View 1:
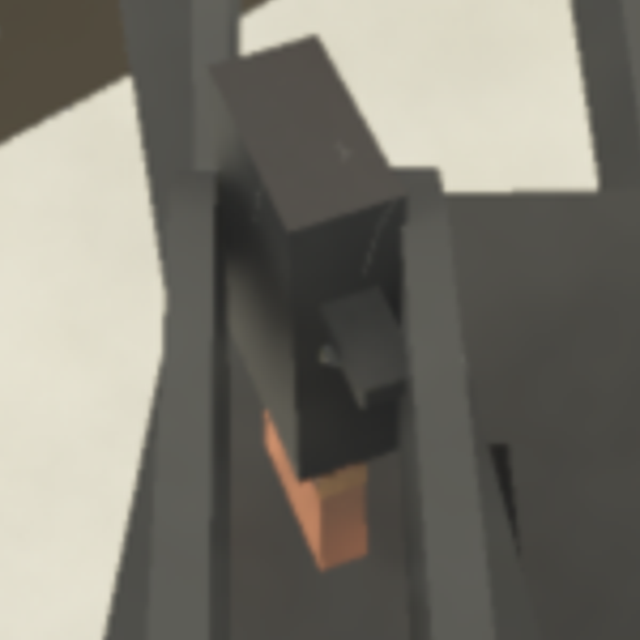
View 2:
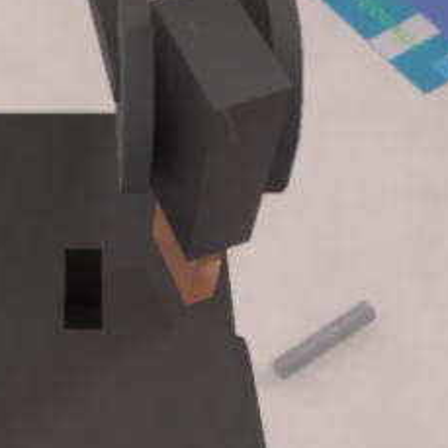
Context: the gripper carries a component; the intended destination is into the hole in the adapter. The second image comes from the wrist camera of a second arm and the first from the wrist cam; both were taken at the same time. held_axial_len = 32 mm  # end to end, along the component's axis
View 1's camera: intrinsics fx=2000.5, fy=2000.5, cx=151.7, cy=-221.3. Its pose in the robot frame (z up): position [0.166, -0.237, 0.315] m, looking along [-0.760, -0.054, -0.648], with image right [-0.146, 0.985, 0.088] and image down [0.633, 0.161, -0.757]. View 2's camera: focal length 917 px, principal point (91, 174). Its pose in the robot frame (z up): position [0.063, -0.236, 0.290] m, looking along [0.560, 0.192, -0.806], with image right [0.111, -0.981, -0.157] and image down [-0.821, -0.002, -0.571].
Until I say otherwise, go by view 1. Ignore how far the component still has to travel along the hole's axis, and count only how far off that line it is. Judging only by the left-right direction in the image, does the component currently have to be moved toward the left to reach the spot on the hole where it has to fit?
No

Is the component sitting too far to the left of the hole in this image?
Yes

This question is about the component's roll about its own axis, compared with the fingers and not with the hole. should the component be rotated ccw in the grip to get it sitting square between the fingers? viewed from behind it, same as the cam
no

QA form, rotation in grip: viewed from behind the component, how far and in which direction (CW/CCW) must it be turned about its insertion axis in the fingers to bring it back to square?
20.5° CW

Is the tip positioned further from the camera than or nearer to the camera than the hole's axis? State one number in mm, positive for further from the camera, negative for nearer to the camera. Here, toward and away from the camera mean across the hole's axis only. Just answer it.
-1.2

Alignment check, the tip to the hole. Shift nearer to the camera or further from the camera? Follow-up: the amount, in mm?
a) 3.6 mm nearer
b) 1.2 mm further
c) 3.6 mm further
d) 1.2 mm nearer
b

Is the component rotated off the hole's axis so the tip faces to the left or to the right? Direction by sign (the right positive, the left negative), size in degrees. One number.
+0.4

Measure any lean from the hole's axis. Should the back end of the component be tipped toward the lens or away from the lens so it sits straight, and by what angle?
Toward the lens, 4.3°

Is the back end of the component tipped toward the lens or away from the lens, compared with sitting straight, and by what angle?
Away from the lens, 4.3°

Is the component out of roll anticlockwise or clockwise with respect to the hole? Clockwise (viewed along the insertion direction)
anticlockwise

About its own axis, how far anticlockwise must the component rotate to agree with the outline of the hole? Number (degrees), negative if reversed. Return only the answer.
-20.5
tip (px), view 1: (315, 502)
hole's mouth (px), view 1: (483, 520)
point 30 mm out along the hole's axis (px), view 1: (510, 218)
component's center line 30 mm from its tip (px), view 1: (304, 150)
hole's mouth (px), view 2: (83, 287)
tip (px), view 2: (181, 266)
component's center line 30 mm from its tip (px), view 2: (217, 57)
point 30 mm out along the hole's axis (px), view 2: (80, 70)
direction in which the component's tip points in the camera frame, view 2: [0.00, 0.56, 0.83]
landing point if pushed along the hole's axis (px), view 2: (179, 284)
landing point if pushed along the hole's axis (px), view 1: (316, 528)
